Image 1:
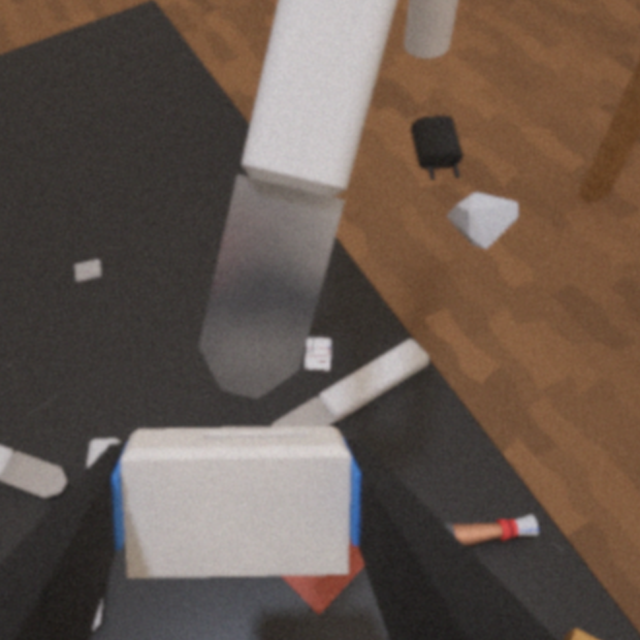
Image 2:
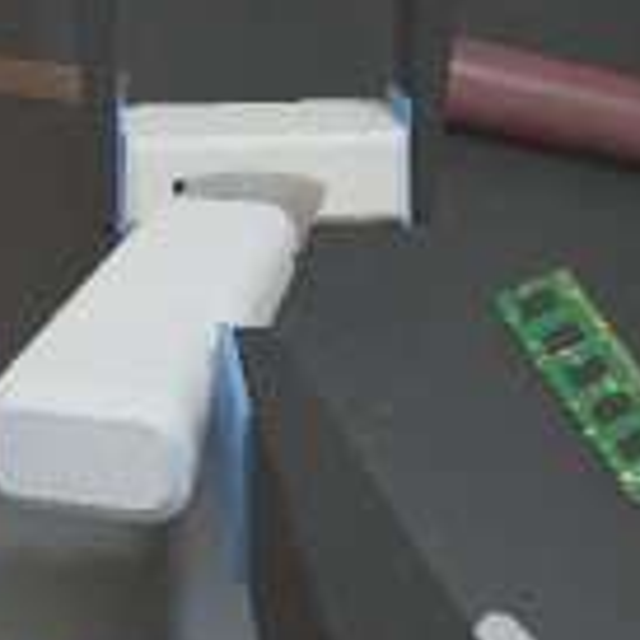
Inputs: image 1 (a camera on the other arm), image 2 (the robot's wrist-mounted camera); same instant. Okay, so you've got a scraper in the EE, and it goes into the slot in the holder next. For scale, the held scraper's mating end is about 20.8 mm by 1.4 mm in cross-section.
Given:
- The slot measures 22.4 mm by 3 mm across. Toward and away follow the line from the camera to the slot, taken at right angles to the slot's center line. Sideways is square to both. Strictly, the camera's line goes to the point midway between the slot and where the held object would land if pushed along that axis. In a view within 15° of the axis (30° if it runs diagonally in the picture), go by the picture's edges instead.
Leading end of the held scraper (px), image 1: (239, 394)
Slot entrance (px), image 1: (256, 435)
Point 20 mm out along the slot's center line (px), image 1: (255, 344)
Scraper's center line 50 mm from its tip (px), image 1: (301, 146)
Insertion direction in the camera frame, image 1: [0.02, 0.98, 0.22]
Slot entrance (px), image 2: (240, 188)
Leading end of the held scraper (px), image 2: (267, 174)
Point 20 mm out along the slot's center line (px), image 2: (251, 221)
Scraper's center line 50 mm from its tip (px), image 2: (212, 256)
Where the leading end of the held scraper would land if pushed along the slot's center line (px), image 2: (260, 158)
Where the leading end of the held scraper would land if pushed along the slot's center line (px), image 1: (240, 443)

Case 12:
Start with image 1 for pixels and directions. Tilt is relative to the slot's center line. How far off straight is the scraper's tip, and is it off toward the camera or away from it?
2°, away from the camera

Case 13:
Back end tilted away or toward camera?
toward

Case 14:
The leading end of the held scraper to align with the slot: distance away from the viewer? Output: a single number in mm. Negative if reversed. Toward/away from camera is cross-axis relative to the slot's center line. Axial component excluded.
5.2

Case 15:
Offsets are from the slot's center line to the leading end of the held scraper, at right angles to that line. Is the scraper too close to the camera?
Yes.

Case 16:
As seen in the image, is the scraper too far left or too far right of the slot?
Too far left

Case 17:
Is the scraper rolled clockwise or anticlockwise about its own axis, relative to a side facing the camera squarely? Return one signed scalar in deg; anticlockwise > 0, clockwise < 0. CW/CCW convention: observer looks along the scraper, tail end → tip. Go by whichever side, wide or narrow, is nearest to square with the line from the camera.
3

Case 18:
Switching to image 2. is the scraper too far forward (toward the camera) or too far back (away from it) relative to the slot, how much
too far forward, 3.6 mm

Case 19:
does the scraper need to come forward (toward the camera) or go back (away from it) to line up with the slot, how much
back, 3.6 mm
